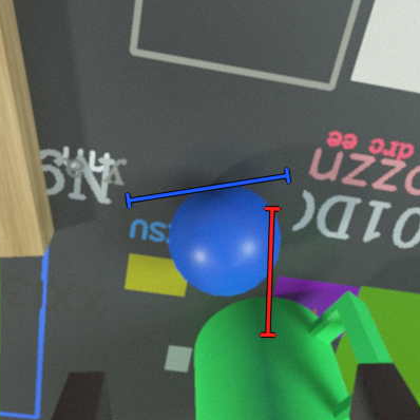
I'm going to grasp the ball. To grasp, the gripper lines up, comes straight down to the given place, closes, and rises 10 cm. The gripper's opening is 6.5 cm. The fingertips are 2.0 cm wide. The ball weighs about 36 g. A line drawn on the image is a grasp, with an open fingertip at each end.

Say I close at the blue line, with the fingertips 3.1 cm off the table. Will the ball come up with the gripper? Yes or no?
No
